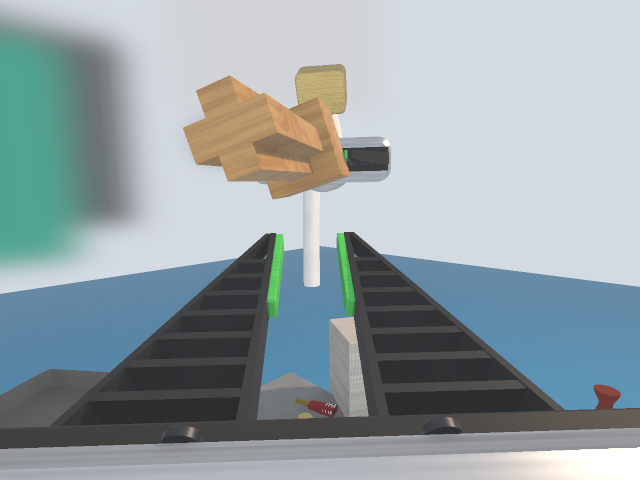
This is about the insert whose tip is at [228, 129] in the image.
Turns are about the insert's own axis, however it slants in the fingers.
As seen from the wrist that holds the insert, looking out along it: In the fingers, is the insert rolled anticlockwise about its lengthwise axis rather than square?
No

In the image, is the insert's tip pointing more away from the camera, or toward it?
Toward

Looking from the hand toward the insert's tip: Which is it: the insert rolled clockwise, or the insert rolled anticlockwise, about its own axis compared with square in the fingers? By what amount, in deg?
Clockwise, 17 degrees

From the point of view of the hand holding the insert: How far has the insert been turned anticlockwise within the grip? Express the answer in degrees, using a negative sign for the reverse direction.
-17
